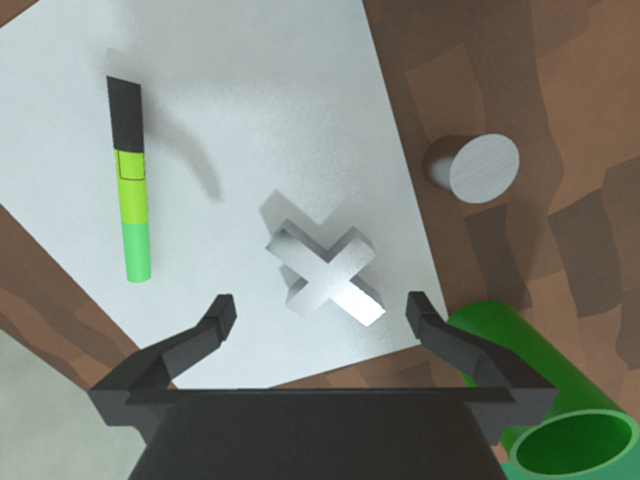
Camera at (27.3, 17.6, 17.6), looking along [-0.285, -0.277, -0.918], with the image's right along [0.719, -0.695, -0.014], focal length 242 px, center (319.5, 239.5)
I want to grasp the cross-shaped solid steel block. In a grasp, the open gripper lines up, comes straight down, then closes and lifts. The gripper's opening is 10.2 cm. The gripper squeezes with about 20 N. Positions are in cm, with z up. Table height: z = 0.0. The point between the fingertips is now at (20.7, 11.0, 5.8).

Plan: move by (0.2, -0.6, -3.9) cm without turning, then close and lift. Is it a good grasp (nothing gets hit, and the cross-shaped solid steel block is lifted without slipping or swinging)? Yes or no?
Yes

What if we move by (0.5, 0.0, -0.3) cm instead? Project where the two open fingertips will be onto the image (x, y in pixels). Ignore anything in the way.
(242, 297) and (410, 295)

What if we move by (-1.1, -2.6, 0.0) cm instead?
(256, 339) and (415, 337)
